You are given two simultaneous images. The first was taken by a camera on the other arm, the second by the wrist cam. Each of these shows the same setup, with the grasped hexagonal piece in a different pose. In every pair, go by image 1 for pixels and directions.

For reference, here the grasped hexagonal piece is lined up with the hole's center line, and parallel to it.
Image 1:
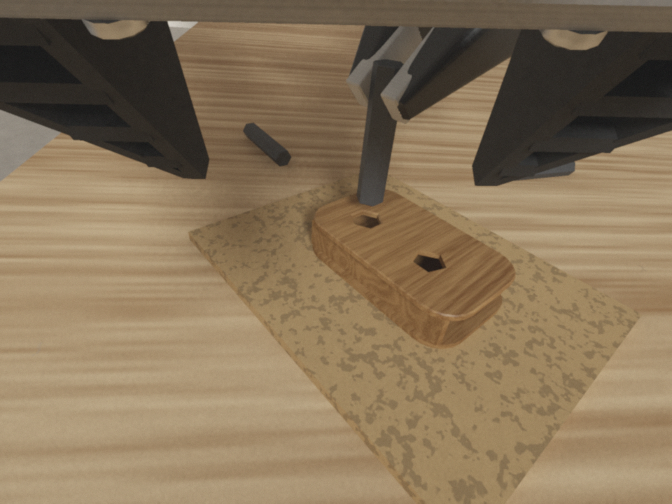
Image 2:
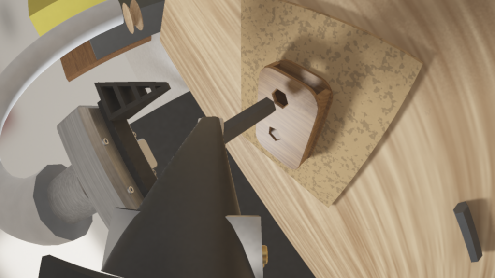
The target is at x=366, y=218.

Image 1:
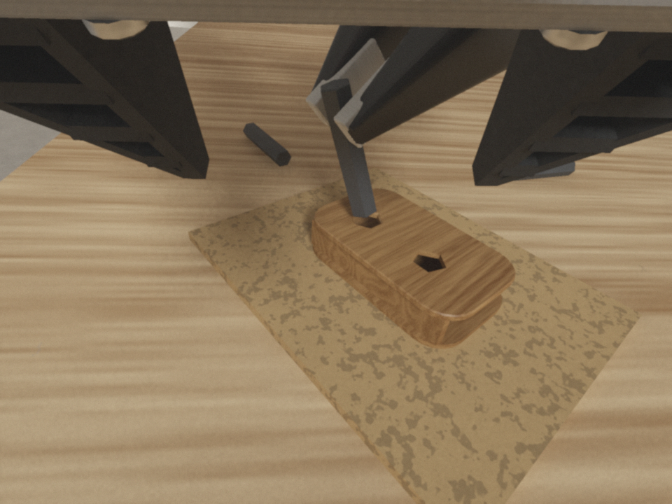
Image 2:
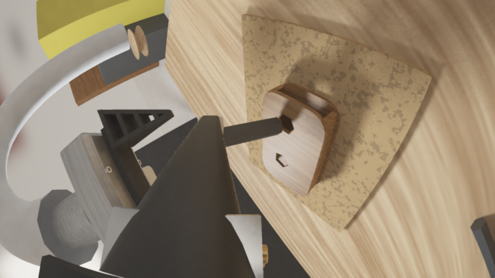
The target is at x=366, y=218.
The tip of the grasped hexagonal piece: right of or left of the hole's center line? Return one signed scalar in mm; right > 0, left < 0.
-1
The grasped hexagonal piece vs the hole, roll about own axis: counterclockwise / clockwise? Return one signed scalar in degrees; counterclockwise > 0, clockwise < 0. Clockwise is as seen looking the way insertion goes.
-7
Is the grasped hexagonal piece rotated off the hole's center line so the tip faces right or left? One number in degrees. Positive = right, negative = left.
+18
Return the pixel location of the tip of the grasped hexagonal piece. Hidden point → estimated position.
x=364, y=210

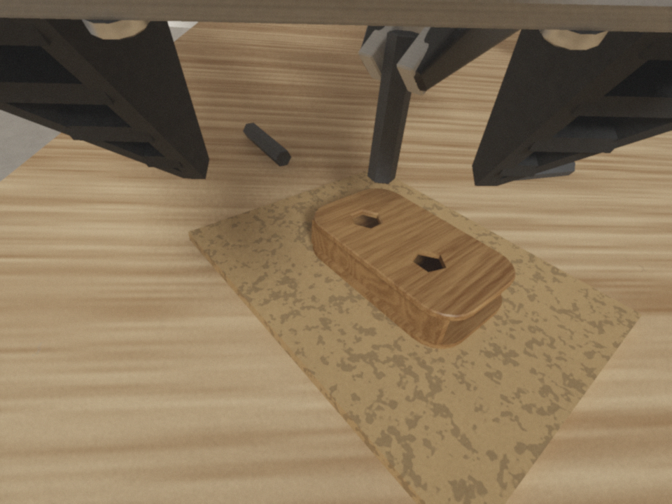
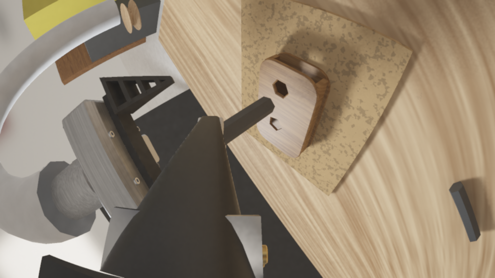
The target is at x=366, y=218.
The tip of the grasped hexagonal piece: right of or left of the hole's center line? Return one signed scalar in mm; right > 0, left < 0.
+3
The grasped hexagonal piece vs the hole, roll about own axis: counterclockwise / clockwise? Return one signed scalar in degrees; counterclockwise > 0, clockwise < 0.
+17
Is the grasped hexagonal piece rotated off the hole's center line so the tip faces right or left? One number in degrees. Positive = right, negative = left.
0
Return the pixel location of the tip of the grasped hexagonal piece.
x=381, y=178

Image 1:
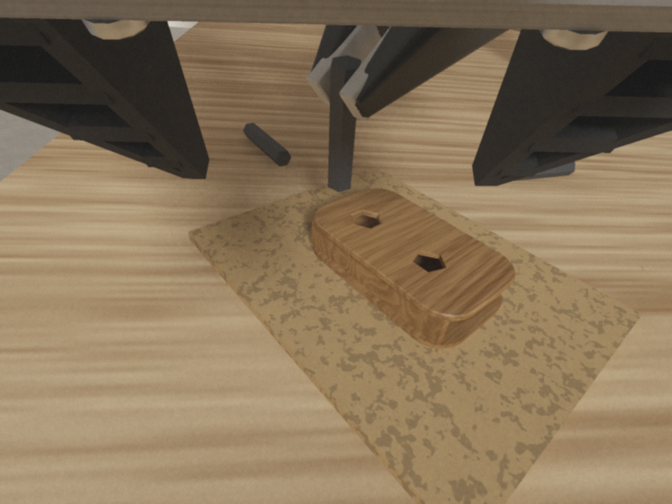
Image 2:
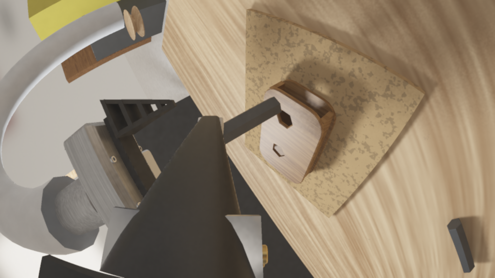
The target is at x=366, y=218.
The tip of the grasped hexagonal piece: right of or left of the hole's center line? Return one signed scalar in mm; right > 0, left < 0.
-12
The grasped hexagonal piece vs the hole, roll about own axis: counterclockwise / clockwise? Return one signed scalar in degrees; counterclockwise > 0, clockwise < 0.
-14
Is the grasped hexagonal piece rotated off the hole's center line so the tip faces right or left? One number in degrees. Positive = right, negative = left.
+1
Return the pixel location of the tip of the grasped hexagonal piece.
x=339, y=184

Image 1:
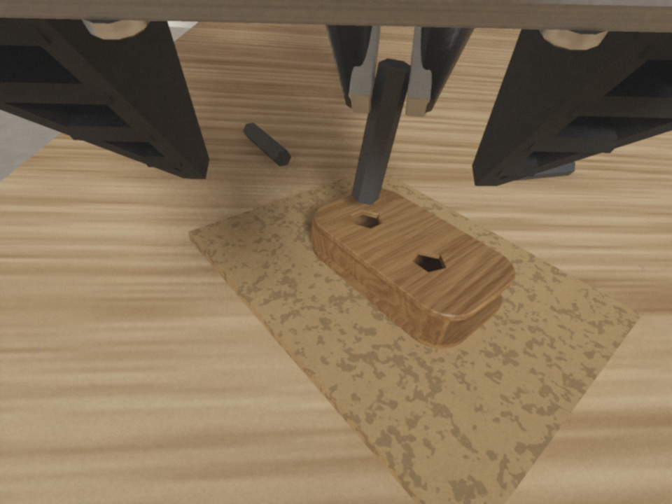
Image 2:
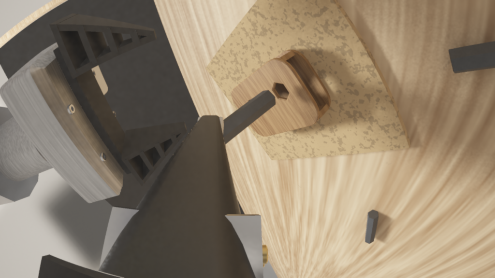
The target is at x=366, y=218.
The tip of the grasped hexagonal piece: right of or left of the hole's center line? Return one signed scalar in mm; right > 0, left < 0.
-2
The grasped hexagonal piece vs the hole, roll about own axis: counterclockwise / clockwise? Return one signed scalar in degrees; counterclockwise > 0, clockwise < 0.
+17
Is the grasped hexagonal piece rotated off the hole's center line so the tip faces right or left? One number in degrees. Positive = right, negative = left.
-4
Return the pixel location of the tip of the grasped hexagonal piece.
x=364, y=197
